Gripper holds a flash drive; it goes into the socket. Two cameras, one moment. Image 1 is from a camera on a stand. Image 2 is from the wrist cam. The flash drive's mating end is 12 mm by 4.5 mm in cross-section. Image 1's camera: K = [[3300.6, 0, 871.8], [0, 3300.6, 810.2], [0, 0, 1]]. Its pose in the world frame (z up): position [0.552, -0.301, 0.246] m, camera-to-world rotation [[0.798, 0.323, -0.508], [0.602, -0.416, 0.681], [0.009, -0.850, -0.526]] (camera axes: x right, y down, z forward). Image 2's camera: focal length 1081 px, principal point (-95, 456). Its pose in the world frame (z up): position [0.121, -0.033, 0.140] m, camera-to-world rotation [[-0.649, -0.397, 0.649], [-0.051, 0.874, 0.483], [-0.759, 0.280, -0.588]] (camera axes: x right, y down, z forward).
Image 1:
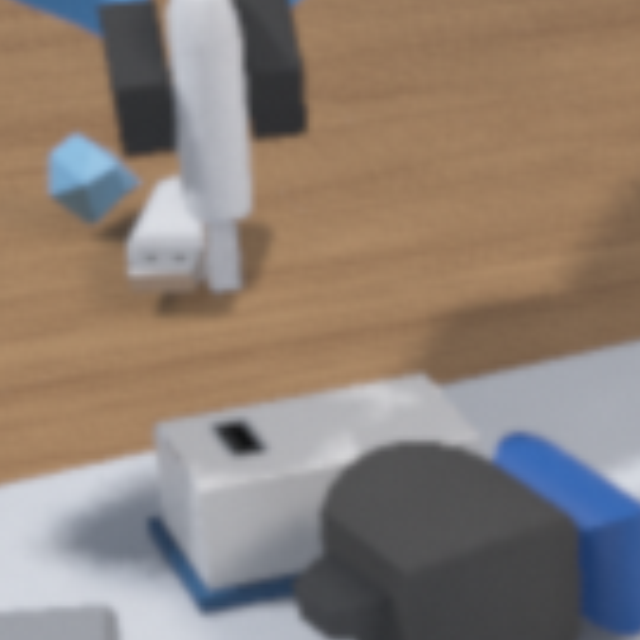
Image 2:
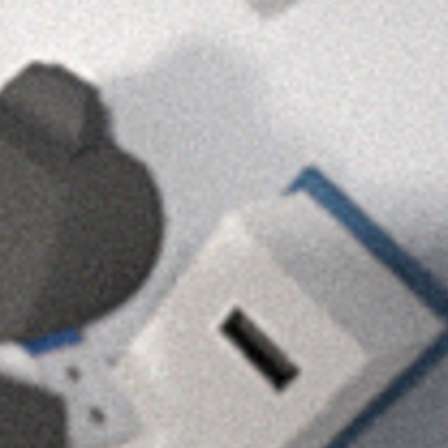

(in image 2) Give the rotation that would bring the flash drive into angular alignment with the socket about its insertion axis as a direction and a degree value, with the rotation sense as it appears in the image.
anticlockwise 11 deg
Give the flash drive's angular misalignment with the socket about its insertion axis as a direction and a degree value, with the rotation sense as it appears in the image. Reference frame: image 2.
clockwise 11 deg
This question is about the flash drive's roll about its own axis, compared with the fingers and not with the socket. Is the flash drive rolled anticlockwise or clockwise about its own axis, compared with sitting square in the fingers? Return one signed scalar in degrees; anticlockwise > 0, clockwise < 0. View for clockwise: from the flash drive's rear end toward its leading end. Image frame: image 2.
0
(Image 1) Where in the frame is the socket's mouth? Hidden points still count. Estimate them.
(238, 438)
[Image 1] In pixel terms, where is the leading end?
(222, 274)
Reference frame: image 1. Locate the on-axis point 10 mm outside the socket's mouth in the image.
(232, 380)
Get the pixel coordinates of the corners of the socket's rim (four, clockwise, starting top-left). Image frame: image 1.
(212, 425), (242, 420), (265, 450), (234, 456)
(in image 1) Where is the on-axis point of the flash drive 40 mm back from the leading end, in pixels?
(203, 22)
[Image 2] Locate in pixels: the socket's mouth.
(258, 349)
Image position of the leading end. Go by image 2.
(109, 393)
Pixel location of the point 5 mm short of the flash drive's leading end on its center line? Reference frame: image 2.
(78, 403)
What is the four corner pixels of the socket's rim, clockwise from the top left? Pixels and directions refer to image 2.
(236, 302), (303, 371), (279, 397), (215, 328)
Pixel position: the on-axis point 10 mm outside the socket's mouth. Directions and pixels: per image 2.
(212, 367)
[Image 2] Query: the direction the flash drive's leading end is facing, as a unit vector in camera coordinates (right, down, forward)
[0.78, -0.26, 0.56]
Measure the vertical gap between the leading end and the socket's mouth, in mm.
28.3 mm
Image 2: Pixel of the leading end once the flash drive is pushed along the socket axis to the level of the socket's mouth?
(251, 339)
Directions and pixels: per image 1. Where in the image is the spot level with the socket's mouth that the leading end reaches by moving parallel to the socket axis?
(239, 442)
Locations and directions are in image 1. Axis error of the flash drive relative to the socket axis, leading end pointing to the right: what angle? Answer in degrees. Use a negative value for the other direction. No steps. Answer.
-1
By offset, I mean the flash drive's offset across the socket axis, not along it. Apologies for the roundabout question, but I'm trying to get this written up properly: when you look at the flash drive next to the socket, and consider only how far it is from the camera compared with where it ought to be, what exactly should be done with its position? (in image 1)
Move it farther from the camera
